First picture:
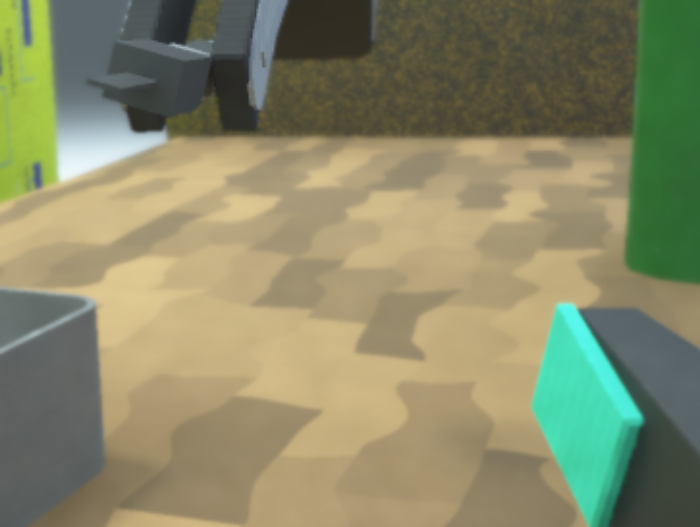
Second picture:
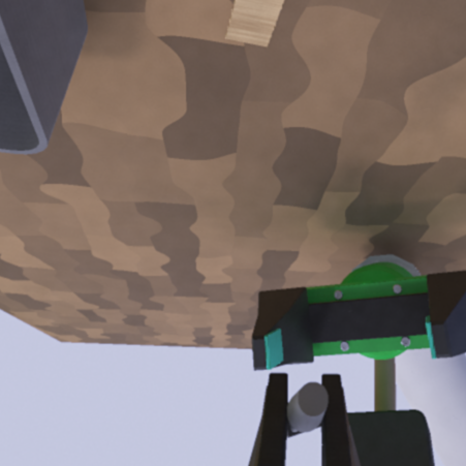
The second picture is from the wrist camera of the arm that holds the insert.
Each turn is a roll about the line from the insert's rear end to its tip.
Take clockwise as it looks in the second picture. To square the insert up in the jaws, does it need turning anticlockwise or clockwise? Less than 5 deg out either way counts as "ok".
Clockwise
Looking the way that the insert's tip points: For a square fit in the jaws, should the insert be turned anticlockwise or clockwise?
Clockwise
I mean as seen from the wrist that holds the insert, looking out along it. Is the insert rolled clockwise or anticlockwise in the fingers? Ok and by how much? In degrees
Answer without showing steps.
17 deg anticlockwise
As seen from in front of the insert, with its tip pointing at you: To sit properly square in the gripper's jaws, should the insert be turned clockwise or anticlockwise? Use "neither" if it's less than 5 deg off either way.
Anticlockwise
